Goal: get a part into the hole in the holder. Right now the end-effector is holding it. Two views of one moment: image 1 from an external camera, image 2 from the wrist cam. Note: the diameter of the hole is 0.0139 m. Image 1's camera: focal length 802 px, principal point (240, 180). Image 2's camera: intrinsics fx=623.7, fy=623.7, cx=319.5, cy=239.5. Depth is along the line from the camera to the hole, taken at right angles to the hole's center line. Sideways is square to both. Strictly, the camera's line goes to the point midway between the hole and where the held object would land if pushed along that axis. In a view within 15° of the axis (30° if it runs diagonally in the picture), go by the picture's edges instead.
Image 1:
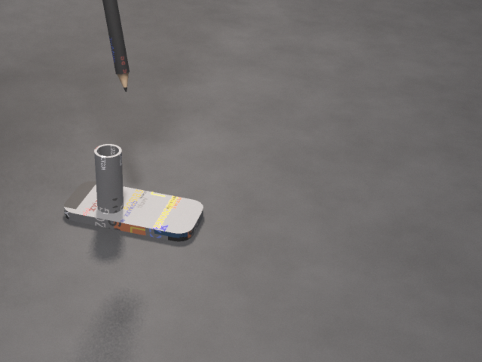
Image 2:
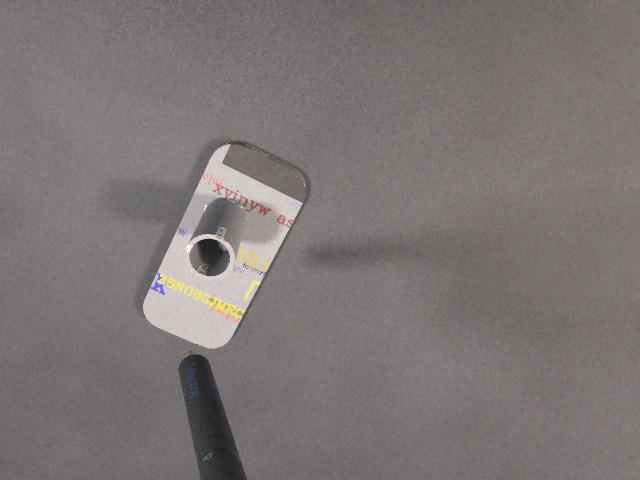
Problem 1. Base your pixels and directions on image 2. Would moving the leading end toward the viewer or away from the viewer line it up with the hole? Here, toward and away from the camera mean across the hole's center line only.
toward
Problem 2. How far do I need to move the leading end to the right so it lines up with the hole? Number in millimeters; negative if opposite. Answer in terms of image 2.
-4.3
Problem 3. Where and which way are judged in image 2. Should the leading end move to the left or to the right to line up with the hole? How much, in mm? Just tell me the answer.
4.3 mm left
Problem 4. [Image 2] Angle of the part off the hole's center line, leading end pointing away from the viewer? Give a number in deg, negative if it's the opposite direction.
+12.7
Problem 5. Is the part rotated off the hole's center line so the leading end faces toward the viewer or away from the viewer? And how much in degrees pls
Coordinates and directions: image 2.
12.7° away
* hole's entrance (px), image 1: (108, 150)
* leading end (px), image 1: (126, 91)
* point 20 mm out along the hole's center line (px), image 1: (106, 122)
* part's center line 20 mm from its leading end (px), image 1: (120, 59)
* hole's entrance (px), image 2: (209, 257)
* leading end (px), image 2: (190, 352)
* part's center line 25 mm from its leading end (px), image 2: (200, 391)
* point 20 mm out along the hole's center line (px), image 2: (200, 282)
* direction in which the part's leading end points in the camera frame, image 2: [-0.30, -0.23, 0.93]
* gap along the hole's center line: 40.6 mm
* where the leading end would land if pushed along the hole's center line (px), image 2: (210, 290)
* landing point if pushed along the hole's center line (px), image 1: (127, 149)
